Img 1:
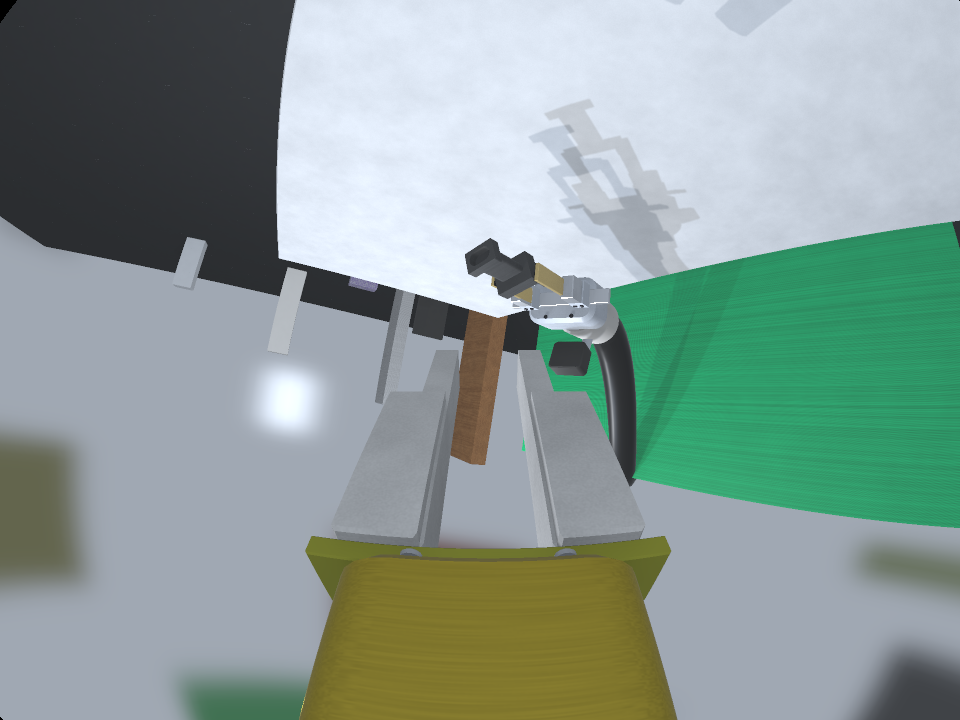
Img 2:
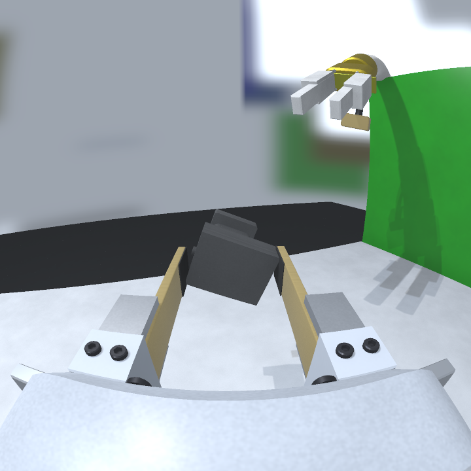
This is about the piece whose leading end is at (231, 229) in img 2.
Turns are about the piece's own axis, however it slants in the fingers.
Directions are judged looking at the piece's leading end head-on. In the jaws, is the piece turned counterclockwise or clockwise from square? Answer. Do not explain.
Counterclockwise

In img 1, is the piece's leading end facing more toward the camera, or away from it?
Toward
